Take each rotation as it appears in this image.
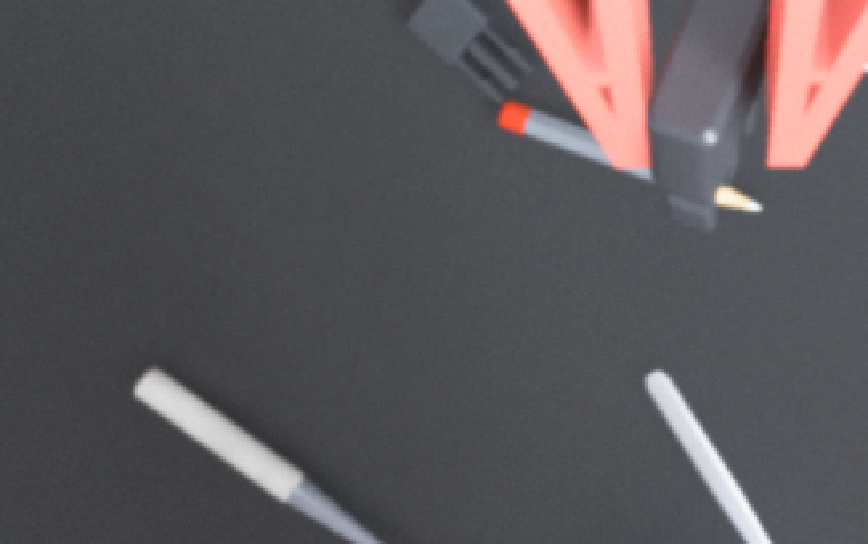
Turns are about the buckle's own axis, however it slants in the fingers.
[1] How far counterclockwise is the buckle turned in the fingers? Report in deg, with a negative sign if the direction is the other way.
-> -20.7
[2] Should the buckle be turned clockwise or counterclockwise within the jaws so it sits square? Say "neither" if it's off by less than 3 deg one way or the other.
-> Counterclockwise
